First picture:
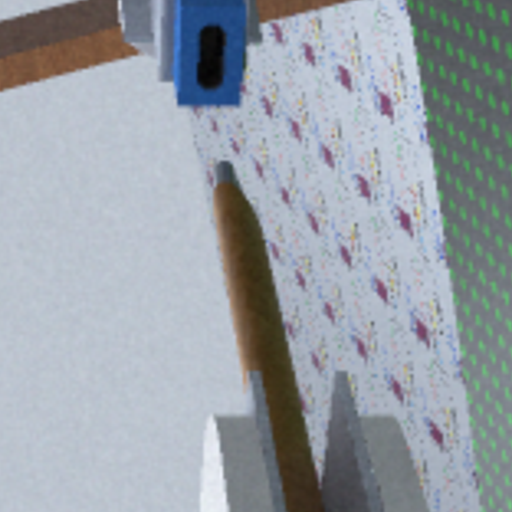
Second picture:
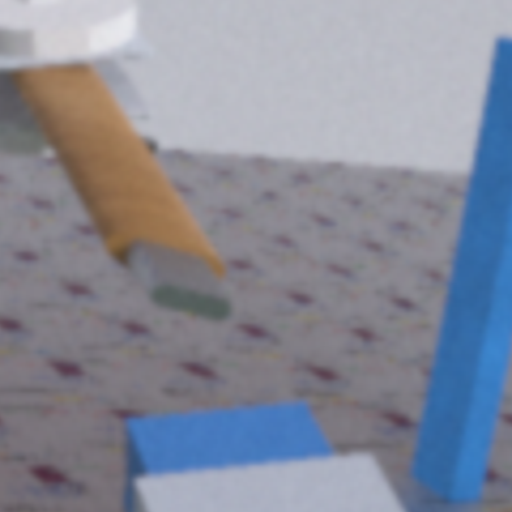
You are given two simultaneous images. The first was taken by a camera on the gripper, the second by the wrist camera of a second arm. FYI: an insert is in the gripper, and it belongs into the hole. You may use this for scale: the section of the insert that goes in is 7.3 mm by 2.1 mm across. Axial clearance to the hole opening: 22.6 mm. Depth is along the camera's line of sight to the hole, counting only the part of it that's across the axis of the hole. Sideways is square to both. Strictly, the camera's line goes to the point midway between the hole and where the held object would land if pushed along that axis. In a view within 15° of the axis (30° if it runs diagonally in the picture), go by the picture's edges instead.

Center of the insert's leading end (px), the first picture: (231, 189)
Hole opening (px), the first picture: (211, 57)
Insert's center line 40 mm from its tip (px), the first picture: (279, 428)
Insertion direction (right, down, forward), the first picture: [-0.01, -0.59, 0.81]
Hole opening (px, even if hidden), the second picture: (214, 455)
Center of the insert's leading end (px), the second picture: (192, 302)
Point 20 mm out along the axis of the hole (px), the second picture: (149, 318)
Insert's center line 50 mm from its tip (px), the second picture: (55, 74)
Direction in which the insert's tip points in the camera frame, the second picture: [0.23, 0.55, -0.80]
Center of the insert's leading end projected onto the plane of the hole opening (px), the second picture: (270, 454)
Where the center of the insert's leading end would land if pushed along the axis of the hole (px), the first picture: (213, 89)

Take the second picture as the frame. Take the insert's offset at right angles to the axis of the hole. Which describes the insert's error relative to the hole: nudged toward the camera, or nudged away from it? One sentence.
It's nudged away from the camera.

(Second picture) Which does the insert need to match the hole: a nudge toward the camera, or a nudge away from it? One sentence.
It needs a nudge toward the camera.

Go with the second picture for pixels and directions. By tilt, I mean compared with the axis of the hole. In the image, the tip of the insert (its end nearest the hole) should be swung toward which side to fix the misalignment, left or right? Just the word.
left

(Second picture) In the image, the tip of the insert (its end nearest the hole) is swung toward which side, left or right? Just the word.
right

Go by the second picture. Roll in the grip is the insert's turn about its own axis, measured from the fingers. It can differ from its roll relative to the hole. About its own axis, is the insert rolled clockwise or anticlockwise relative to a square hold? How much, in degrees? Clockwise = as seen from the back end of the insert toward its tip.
Anticlockwise, 22 degrees

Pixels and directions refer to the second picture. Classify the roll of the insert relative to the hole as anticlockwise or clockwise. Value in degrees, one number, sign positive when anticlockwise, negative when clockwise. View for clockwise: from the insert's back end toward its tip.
22
